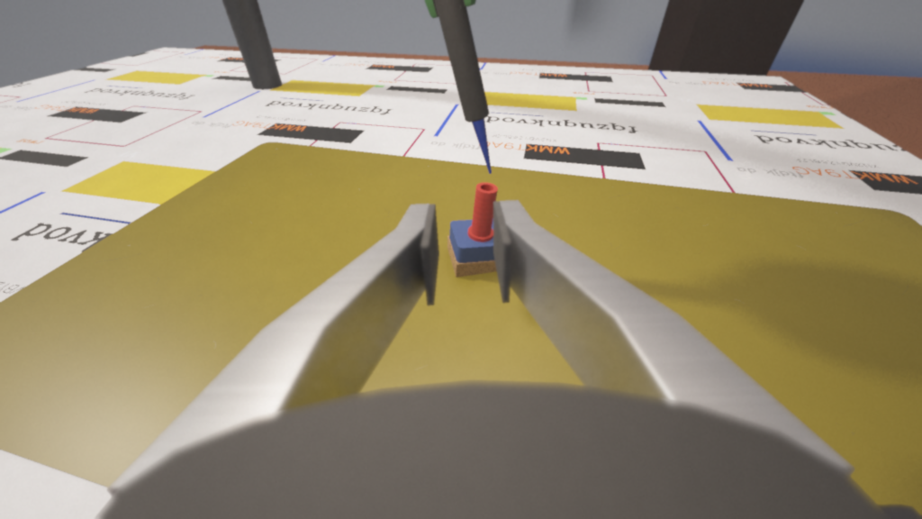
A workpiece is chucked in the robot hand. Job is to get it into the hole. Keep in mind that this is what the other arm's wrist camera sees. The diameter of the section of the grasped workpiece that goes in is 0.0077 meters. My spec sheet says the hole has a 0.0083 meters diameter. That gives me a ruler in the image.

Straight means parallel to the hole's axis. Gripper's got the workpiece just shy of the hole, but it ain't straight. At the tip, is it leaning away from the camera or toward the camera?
Toward

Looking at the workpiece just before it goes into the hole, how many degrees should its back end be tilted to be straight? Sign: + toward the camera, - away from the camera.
+5°

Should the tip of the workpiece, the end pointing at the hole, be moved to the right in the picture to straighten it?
No

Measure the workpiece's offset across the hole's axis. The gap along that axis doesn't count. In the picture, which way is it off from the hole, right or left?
right
